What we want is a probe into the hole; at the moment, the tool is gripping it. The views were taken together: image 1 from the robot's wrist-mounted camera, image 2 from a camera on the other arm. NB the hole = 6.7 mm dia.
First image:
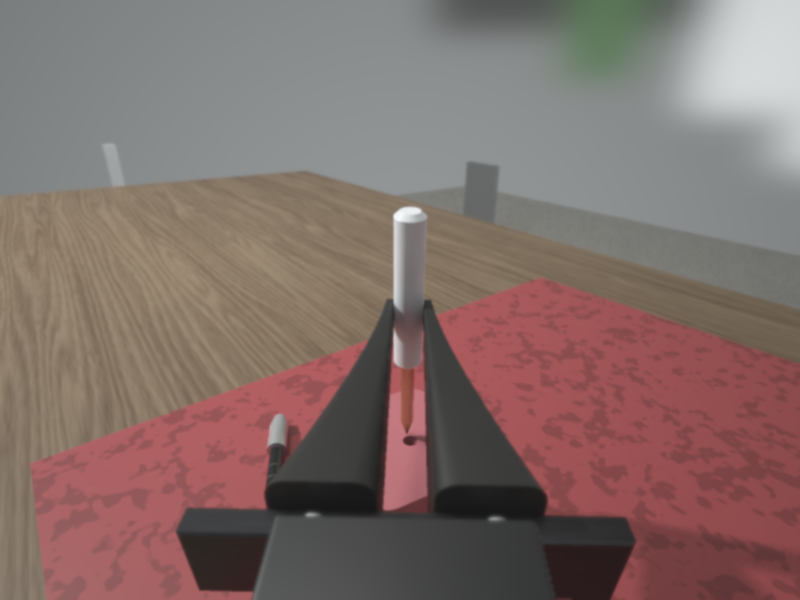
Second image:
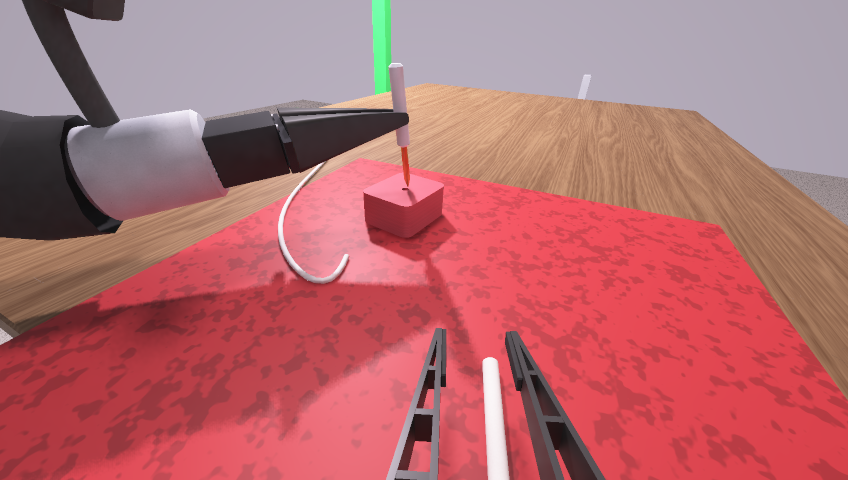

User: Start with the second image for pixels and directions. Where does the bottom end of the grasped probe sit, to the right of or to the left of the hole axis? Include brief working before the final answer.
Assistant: Tip at (407, 186), hole at (405, 189)
Gap along the axis ≈ 1.1 mm
Pushed straight in, it lands at (407, 188)
Its miss has a component of 2.6 px right
Scale that way ≈ 1.06 px/mm
Offset = 2.6 / 1.06 = 2.5 mm
So: Right
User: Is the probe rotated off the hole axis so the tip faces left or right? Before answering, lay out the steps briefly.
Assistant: Tip at (407, 186)
50 mm back along its center line: (402, 134)
If it were straight, that would be at (408, 133)
The difference has a component of 6.2 px left
At about 1.16 px/mm, that's 6.2 / 1.16 = 5.3 mm
Its tail end leans asin(5.3 / 50) = 6° that way, so its tip points right
So: Right
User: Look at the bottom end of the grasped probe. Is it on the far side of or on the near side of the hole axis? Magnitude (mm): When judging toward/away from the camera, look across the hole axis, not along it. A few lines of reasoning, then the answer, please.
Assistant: The second image: tip at (407, 186), hole at (405, 189)
The first image: tip at (406, 433), hole at (410, 440)
Let g be the gap along the axis, d the offset away from the second image's camera, and s the offset to the right in the second image
s ≈ 2.5 mm
In the second image it looks 2.2 mm out along the axis: 0.92 g + 0.4 d = 2.2
In the first image it looks -1.6 mm across the axis (right is positive): -0.92 d + 0.4 s = -1.6
Solving: g = 1.2 mm, d = 2.8 mm
So: Far side, 2.8 mm
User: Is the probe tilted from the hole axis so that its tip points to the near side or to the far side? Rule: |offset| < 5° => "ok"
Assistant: ok
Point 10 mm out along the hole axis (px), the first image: (410, 422)
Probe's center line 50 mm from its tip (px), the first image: (408, 343)
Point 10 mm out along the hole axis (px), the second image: (405, 179)
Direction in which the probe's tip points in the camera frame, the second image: [0.07, 0.83, 0.56]
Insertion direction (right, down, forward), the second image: [-0.04, 0.85, 0.52]
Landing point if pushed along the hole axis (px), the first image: (406, 435)
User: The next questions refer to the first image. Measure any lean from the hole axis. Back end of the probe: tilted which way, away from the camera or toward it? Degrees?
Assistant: Toward the camera, 7°
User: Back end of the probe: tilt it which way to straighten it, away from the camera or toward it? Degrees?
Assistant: Away from the camera, 7°
